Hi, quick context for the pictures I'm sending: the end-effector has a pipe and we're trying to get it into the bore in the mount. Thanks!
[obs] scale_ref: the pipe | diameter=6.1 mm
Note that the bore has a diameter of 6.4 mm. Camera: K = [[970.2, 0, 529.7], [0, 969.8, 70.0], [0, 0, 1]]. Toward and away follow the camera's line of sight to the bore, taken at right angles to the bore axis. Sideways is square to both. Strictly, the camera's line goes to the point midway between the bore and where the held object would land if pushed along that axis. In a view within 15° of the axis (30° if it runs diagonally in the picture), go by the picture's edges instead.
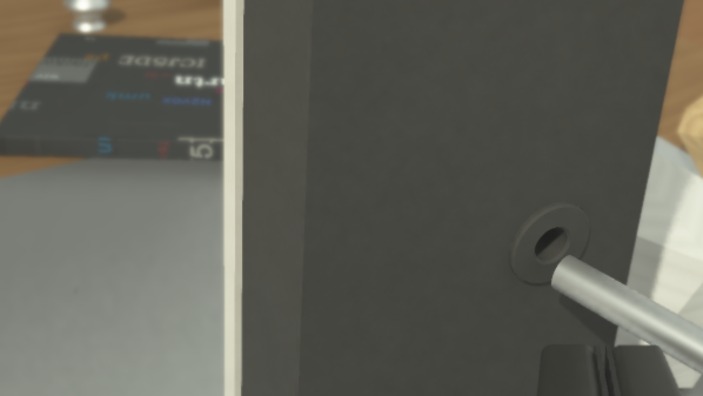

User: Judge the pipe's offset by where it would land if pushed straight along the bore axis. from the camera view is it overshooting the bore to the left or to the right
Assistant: to the left
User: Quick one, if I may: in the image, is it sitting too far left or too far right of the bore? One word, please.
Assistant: left
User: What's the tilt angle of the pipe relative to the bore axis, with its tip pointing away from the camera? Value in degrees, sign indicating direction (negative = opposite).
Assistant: -16
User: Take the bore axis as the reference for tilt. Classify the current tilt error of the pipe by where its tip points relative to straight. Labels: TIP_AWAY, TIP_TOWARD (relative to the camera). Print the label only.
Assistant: TIP_TOWARD
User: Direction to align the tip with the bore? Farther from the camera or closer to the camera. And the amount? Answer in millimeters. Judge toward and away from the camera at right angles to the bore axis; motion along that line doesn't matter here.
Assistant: Closer, 2.2 mm
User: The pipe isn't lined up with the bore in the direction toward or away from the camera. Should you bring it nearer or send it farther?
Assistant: Nearer
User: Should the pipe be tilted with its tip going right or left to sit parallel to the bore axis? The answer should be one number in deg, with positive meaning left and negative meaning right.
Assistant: -15
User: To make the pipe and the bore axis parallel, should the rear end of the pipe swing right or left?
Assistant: Left
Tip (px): (562, 272)
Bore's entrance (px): (552, 245)
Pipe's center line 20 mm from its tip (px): (668, 331)
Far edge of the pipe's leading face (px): (567, 278)
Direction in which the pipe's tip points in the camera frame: [-0.79, -0.36, 0.49]
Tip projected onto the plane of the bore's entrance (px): (550, 260)
